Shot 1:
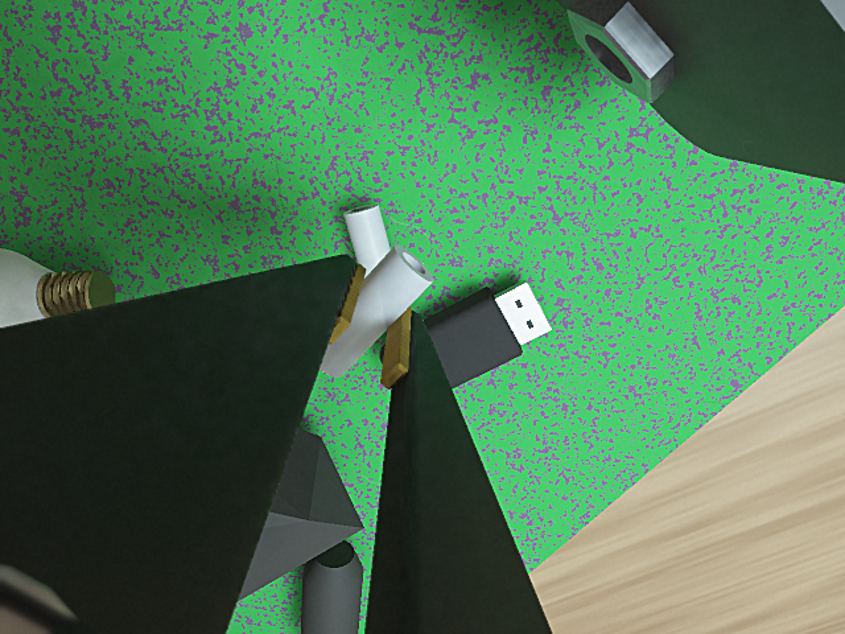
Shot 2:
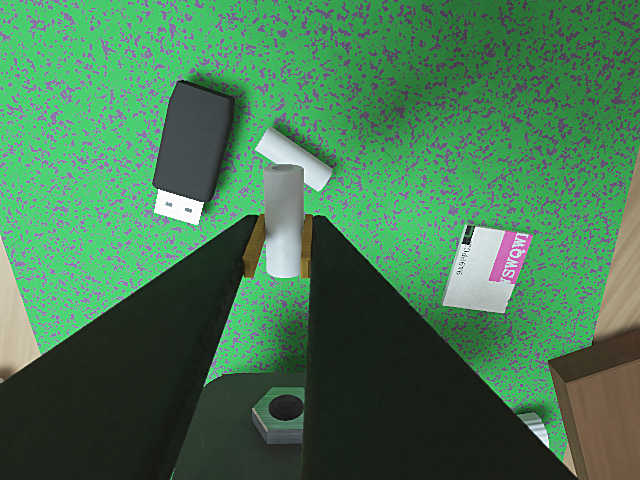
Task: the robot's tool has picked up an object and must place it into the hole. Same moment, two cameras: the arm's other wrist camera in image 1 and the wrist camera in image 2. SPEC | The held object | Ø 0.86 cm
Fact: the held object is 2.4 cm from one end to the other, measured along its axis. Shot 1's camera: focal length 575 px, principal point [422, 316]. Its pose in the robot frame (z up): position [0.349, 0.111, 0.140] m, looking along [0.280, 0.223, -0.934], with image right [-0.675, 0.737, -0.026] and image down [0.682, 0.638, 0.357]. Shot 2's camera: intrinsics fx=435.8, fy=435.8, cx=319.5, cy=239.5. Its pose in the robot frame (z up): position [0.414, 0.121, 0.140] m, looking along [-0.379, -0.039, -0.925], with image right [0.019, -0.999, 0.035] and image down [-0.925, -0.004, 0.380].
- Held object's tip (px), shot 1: [414, 263]
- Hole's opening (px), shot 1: [608, 59]
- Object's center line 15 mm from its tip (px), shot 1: [355, 326]
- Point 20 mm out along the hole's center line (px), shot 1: [509, 164]
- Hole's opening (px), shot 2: [286, 407]
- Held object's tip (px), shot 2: [285, 269]
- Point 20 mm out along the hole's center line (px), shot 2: [285, 344]
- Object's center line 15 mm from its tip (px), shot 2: [284, 207]
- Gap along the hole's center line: 41 mm
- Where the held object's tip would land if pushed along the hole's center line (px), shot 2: [287, 409]
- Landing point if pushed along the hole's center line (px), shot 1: [608, 57]

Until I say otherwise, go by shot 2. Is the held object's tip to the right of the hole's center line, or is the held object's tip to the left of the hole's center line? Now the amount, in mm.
0 mm

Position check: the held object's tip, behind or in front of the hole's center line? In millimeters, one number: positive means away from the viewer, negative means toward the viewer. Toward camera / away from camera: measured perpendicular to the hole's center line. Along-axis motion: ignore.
-1

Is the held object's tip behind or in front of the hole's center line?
In front
